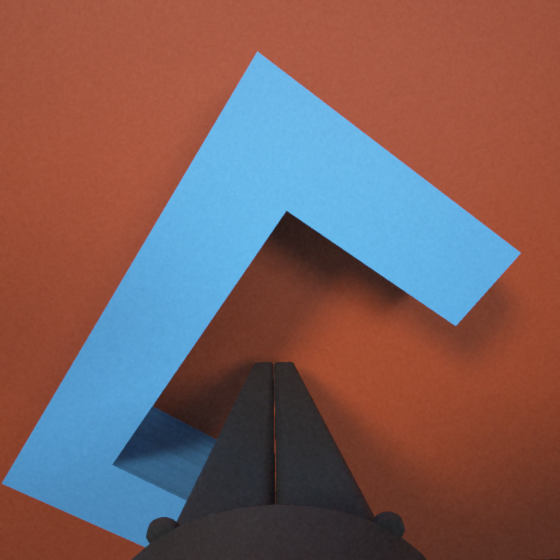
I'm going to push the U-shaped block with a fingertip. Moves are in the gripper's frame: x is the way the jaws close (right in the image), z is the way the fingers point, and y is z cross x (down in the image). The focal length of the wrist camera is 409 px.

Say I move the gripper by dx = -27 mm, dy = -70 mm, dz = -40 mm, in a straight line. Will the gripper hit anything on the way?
Yes.

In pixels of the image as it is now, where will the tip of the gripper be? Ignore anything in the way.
[139, 183]

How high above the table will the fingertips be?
49 mm

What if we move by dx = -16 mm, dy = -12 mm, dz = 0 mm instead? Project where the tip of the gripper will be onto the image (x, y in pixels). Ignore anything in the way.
[226, 341]

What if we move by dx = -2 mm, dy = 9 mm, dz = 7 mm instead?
[268, 381]
